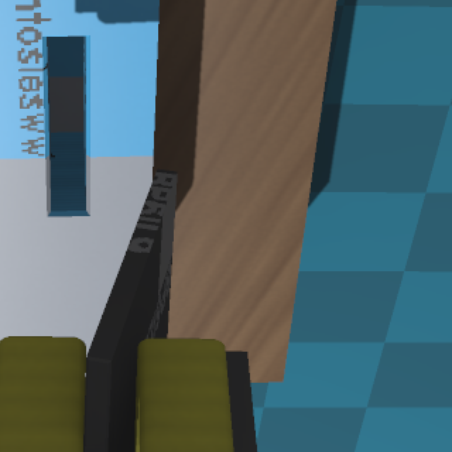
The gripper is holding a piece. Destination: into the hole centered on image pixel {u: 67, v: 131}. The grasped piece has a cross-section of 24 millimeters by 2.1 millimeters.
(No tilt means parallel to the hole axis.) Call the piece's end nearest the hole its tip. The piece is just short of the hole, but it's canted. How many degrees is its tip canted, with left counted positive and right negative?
-13.7°
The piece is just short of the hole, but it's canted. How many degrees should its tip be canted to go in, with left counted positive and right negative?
+13.7°
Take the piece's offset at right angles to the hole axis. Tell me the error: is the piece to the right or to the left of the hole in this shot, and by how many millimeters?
To the right, 9.2 millimeters
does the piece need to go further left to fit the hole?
yes
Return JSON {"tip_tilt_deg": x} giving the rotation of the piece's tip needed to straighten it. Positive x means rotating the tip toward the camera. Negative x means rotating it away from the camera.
{"tip_tilt_deg": 18.1}
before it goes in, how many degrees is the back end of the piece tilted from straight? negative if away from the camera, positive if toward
+18.1°
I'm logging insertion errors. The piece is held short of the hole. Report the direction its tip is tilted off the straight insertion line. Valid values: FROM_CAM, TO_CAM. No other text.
FROM_CAM
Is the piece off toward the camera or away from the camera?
away from the camera
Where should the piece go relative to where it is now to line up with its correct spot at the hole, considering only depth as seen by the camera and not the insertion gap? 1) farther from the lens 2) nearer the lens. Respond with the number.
2
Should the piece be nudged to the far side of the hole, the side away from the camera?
No
